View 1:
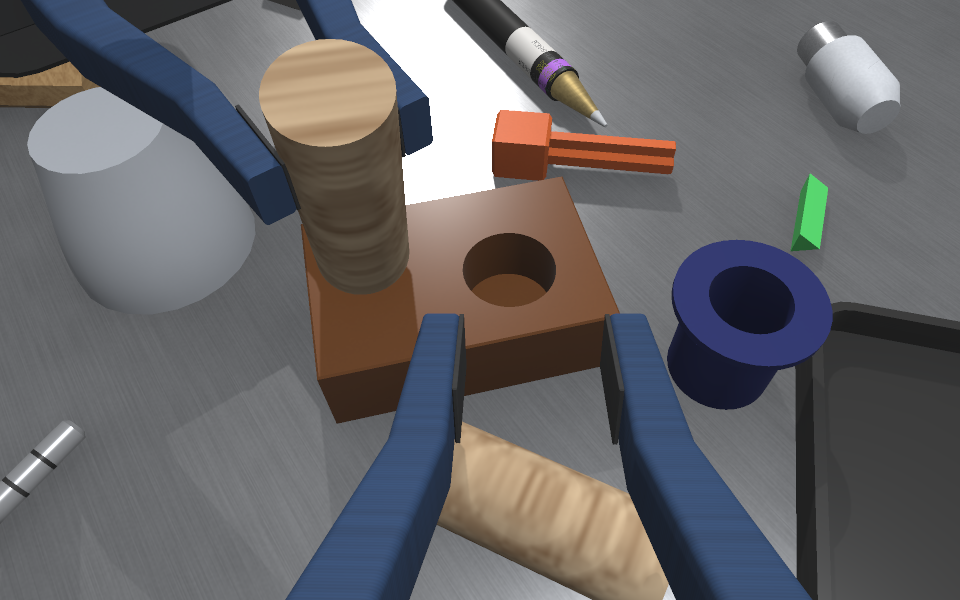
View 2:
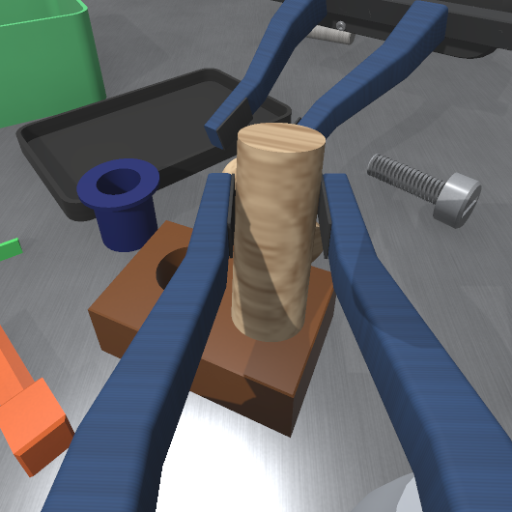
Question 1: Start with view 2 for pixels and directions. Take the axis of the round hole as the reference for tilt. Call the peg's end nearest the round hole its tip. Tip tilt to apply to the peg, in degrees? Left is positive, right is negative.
-4°

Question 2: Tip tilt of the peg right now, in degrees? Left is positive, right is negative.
+4°

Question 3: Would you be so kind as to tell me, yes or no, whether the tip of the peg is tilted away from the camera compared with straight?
No

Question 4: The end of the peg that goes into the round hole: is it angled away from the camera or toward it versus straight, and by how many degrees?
Toward the camera, 11°

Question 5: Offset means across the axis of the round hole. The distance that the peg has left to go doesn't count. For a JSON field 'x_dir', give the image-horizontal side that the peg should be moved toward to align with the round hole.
left

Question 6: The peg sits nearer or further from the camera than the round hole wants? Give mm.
Nearer, 24 mm.
